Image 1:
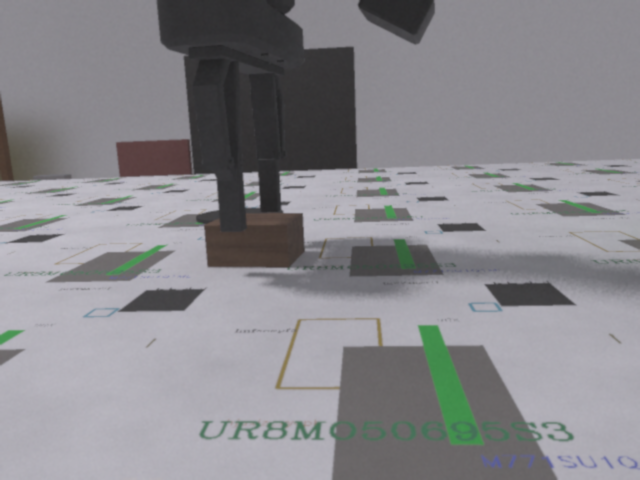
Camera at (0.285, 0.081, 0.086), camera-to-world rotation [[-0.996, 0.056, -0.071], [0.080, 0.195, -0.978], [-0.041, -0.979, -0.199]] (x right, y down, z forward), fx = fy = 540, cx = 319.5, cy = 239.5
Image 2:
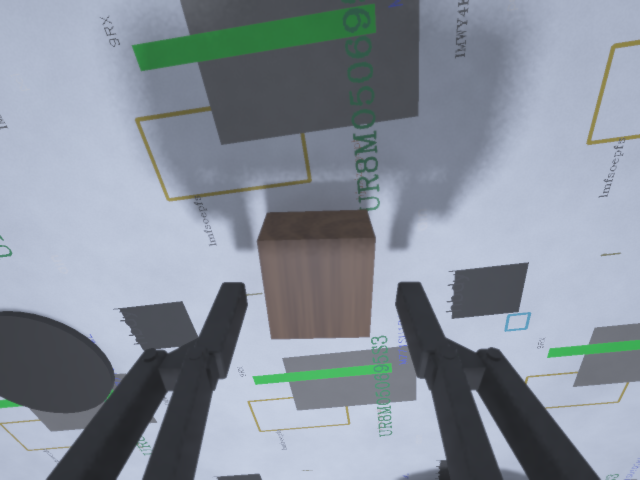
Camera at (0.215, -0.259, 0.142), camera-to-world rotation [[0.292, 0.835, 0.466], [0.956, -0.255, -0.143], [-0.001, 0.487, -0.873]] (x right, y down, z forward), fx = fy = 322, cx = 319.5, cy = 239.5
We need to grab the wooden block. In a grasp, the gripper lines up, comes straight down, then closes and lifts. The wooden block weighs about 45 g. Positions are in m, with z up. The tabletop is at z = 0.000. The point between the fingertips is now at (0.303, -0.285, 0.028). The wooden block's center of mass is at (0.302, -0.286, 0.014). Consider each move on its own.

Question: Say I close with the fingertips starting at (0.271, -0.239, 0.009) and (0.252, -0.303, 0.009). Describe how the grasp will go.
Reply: The fingers miss it, and close on air.

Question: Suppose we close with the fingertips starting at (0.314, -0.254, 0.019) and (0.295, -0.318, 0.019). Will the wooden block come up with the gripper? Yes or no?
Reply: Yes

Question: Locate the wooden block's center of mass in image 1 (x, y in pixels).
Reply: (257, 238)

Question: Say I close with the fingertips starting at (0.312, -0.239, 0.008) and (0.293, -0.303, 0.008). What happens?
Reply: A finger hits the wooden block on the way in.

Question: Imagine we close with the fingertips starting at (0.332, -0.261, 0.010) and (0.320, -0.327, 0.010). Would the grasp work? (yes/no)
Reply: yes

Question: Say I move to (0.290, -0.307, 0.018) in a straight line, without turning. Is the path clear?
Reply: No

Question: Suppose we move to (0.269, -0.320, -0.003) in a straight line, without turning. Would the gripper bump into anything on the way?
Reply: Yes.

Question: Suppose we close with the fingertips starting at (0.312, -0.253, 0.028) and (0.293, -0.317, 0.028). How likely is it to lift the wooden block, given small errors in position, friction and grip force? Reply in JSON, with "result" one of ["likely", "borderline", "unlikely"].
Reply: {"result": "borderline"}

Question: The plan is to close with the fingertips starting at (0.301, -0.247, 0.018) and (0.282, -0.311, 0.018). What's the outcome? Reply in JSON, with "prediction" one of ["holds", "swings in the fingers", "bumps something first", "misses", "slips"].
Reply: {"prediction": "holds"}

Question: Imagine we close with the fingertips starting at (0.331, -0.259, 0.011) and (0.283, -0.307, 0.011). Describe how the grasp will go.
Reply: A finger hits the wooden block on the way in.

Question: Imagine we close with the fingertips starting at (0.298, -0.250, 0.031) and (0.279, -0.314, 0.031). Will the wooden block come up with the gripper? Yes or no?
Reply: No
